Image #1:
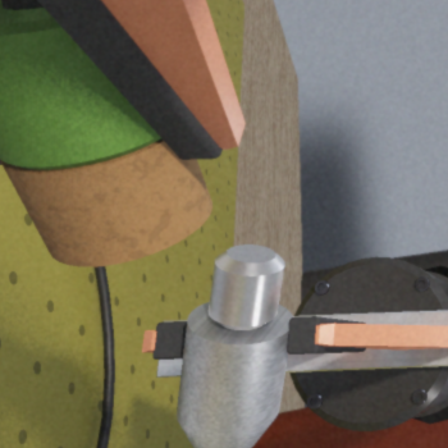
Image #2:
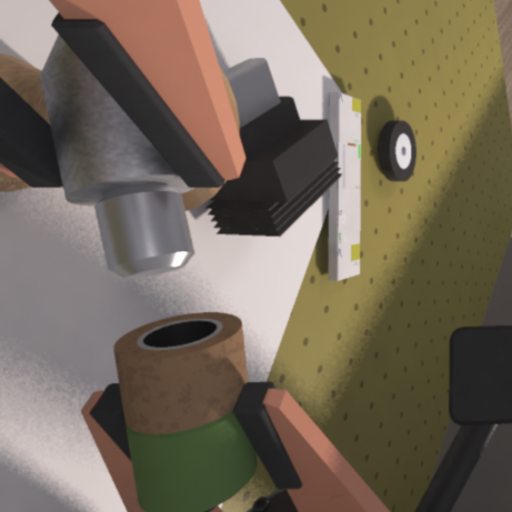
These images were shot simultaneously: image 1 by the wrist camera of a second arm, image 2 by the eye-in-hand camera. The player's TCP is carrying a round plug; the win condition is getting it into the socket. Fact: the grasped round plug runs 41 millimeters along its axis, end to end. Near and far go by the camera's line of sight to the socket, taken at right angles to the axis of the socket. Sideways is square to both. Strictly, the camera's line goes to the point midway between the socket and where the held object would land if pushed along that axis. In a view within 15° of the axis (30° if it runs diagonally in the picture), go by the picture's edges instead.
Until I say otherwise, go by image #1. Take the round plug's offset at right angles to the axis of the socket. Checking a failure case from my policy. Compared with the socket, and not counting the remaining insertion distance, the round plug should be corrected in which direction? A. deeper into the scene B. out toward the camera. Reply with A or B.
B

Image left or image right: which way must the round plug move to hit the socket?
Image left

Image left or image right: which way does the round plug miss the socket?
Image right

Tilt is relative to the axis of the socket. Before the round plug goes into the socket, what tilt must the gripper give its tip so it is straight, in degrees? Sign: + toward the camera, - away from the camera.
+5°

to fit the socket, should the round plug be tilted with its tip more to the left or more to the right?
left

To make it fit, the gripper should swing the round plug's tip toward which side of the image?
Left

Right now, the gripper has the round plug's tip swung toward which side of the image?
Right
